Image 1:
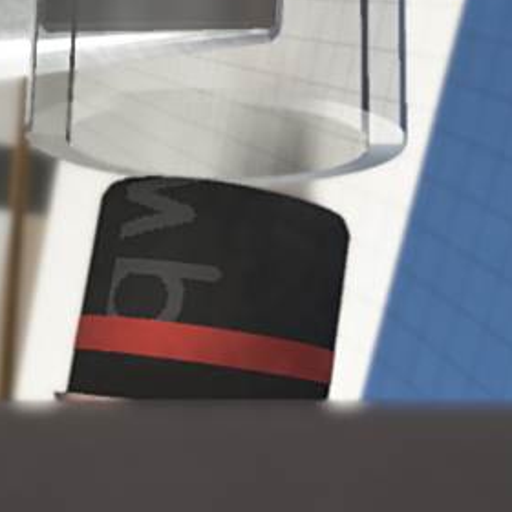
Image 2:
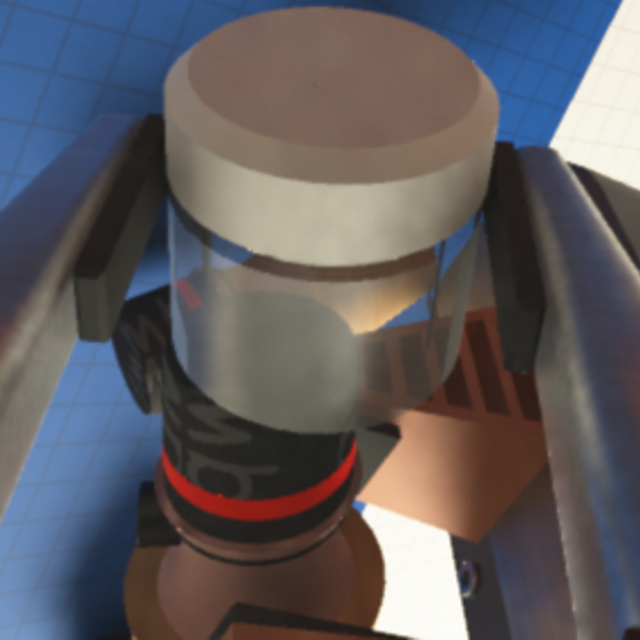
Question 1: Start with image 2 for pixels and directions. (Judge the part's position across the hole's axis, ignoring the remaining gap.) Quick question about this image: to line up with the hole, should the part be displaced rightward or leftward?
It should be displaced rightward.
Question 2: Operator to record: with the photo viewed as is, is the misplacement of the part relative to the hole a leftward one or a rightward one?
Leftward
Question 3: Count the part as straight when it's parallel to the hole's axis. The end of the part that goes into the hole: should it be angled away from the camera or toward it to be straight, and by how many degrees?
Toward the camera, 7.5°
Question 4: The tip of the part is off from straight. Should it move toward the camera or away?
toward
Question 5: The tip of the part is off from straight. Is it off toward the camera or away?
away
